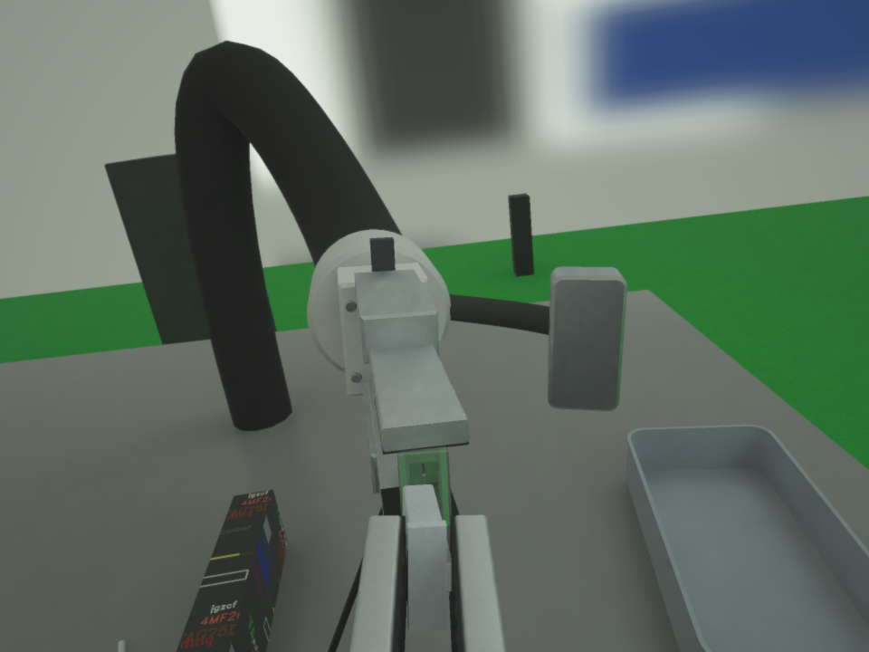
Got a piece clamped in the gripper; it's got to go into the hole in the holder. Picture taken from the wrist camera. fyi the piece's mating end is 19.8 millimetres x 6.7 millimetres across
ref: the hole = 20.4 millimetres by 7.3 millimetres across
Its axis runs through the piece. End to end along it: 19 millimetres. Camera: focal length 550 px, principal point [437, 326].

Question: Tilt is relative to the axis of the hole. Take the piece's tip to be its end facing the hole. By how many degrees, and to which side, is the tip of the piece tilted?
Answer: 3° to the left
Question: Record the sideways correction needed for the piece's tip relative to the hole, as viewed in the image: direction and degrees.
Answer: Right, 3°
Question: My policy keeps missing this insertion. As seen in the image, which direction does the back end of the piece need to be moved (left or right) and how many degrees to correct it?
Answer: Left, 3 degrees
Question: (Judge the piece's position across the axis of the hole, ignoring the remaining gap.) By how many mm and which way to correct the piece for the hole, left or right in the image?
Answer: 2 mm right
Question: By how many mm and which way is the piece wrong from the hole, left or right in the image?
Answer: 2 mm left
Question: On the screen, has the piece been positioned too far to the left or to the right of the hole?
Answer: It has been positioned too far to the left.
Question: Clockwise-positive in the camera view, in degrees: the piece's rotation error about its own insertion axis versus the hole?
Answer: 3°
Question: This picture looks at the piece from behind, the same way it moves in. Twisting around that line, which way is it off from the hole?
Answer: Clockwise.
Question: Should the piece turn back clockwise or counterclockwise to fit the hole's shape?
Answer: counterclockwise
